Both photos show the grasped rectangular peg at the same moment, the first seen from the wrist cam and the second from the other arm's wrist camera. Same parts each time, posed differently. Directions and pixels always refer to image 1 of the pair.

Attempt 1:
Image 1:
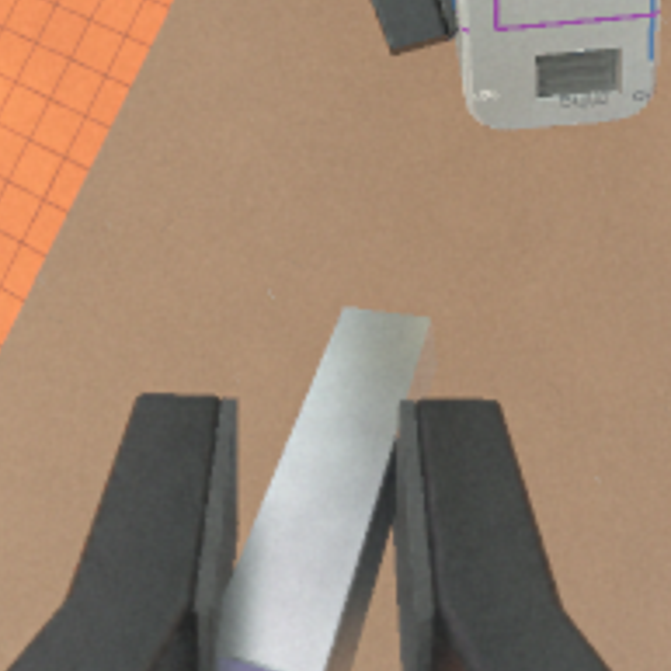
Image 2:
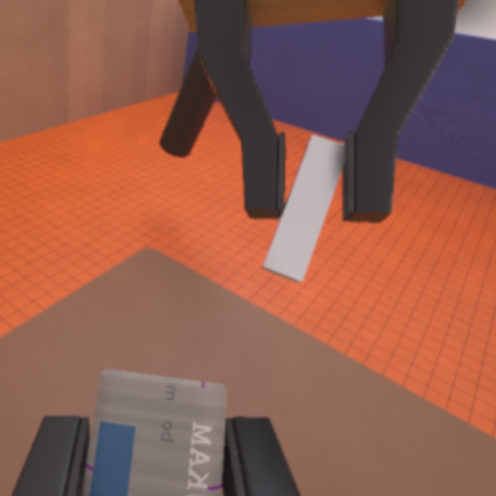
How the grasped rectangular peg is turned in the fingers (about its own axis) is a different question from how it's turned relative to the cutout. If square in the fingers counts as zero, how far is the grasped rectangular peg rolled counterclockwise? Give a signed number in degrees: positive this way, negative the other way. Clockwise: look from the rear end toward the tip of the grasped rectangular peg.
10
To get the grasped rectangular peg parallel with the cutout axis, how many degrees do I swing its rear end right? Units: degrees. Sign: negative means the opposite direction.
16
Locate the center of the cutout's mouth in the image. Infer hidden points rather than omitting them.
(577, 75)

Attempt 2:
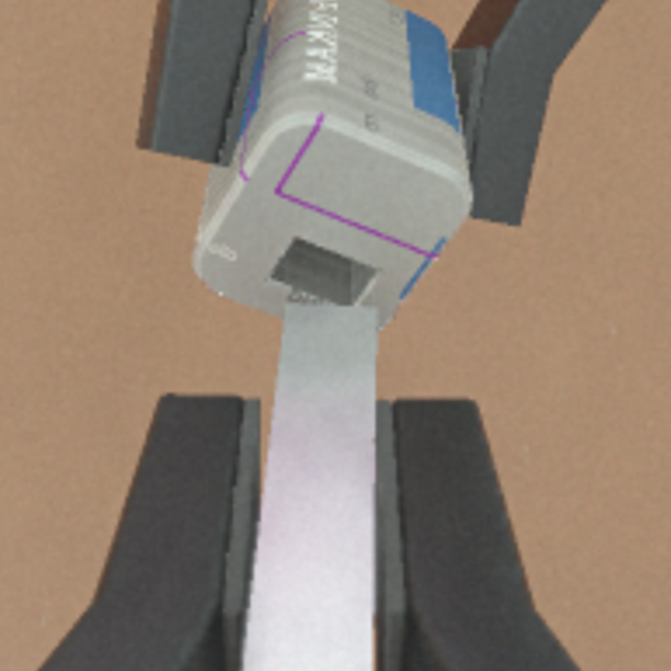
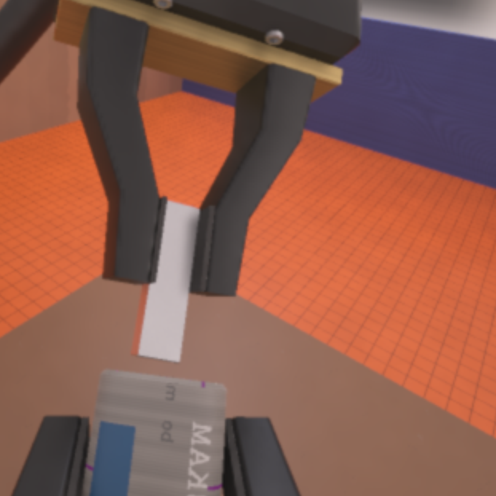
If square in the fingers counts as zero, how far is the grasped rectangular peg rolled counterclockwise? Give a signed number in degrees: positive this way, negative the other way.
0
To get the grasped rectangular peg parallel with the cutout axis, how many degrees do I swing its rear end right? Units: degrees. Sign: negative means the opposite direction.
2
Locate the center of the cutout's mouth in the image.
(323, 277)

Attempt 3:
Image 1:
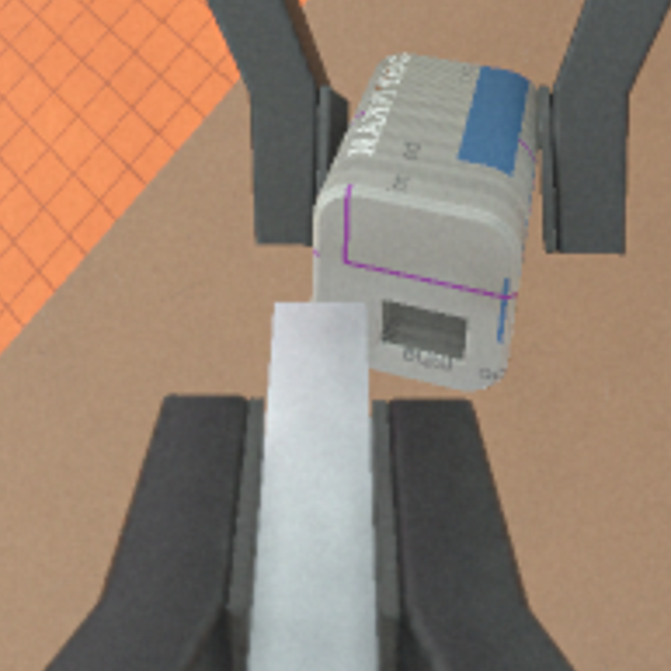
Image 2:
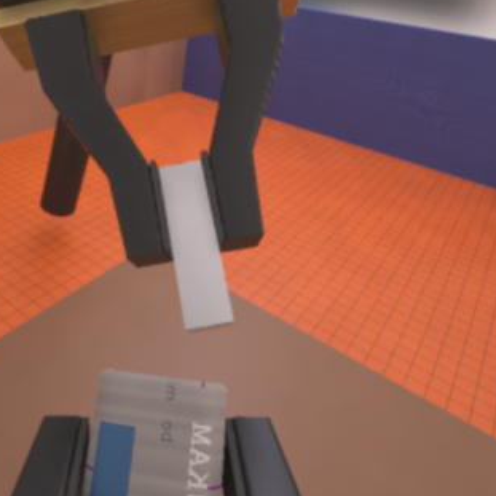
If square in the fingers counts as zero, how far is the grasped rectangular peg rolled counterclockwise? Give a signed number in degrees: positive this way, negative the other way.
0
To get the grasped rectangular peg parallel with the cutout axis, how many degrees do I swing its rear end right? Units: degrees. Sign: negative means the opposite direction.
-15
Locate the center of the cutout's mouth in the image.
(422, 332)

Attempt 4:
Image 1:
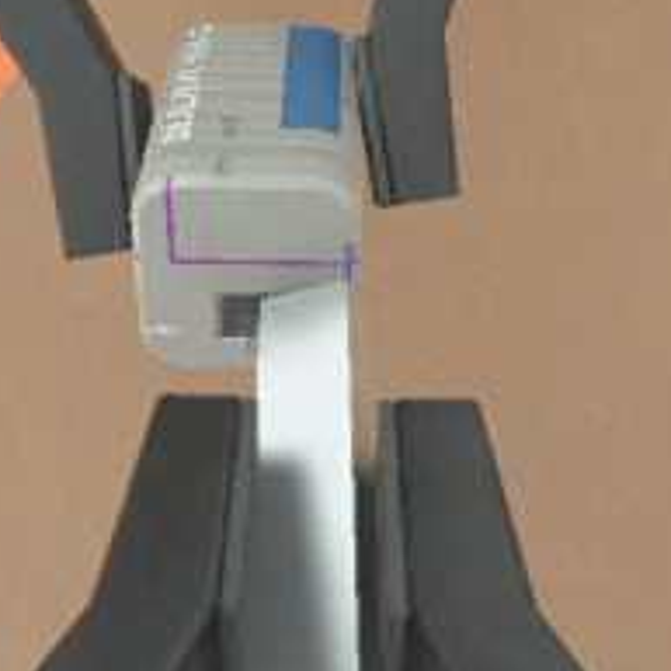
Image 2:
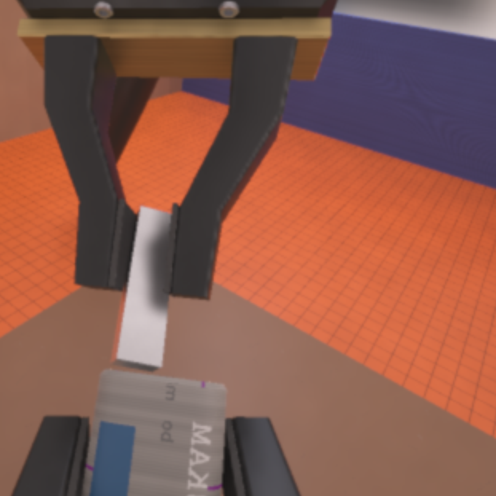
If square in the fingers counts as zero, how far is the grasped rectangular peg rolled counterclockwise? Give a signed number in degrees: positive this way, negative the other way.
23
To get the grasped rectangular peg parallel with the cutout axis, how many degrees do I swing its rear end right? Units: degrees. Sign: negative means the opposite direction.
-2
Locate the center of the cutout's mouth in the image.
(265, 319)

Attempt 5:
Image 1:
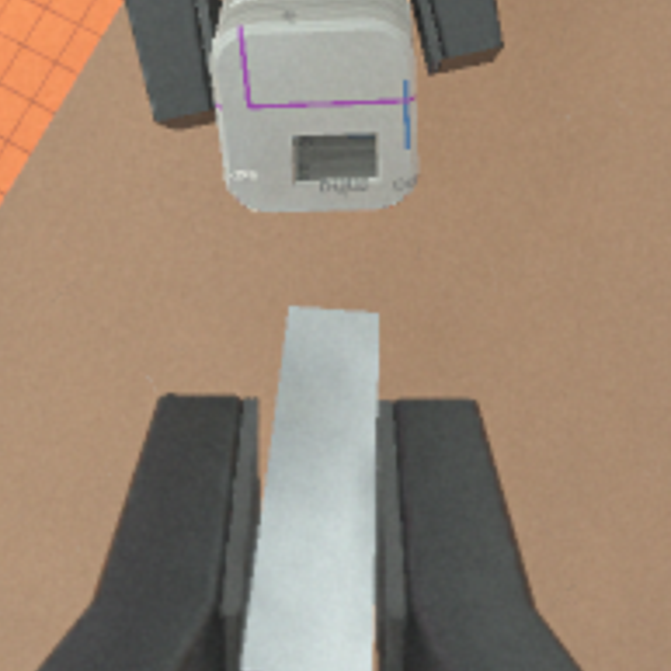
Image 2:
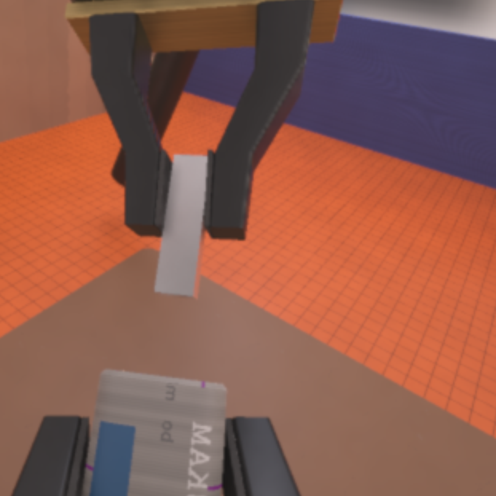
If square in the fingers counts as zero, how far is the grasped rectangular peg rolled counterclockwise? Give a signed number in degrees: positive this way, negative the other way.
-1
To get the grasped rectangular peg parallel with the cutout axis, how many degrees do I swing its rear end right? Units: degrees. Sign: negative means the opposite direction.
2
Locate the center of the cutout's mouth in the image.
(335, 159)

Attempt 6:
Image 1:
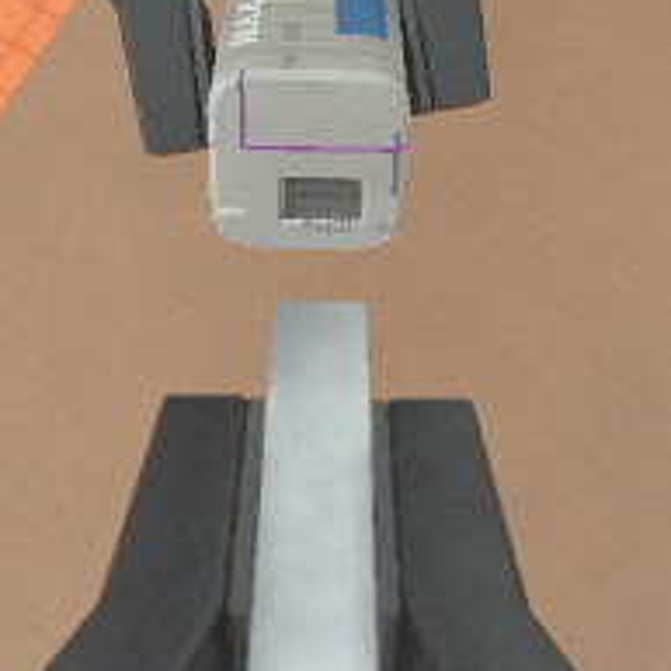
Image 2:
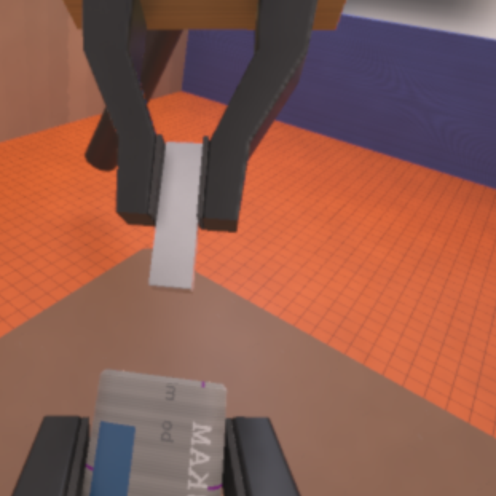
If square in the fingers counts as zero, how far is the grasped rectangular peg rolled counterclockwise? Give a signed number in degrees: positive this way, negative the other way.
0
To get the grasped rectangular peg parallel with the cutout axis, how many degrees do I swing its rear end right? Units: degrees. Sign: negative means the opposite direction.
0
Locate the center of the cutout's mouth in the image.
(322, 201)
